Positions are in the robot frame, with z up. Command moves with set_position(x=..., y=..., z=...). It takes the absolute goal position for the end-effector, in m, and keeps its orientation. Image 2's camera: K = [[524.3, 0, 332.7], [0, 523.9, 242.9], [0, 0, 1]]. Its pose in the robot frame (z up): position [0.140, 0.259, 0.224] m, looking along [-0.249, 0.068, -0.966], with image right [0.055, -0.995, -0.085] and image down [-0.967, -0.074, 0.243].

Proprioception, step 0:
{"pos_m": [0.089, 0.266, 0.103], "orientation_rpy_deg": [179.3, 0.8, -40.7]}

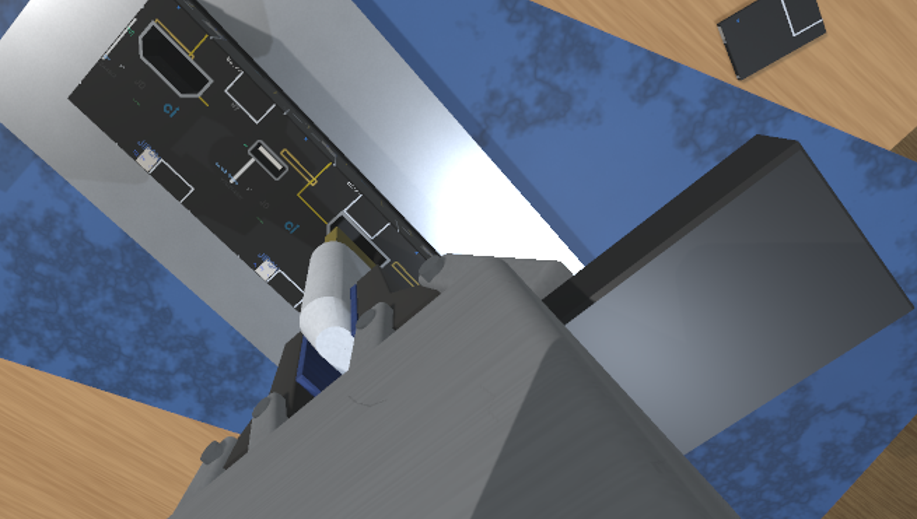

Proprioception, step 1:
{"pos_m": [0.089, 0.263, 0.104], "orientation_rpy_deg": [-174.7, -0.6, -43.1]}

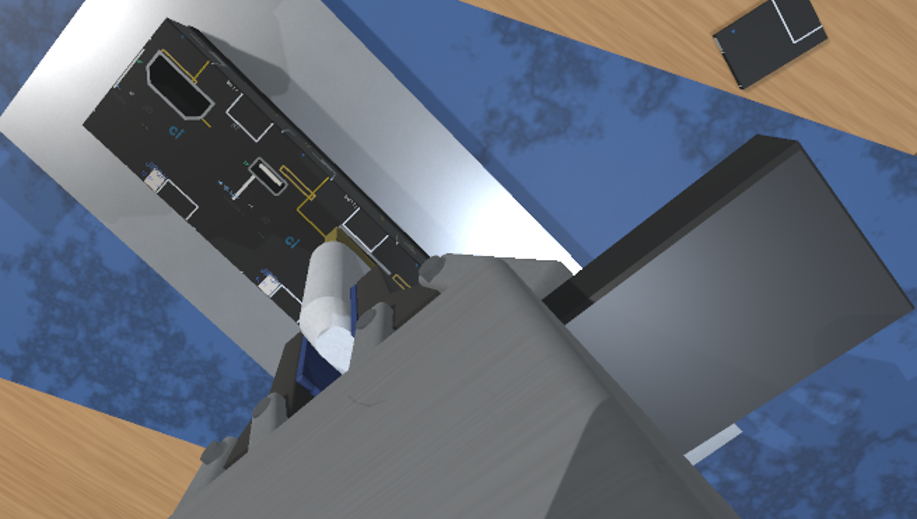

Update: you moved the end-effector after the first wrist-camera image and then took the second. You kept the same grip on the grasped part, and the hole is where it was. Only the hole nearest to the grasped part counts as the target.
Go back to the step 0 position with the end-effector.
set_position(x=0.089, y=0.266, z=0.103)
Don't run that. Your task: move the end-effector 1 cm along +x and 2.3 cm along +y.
set_position(x=0.099, y=0.286, z=0.104)
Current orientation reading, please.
[-174.7, -0.6, -43.1]
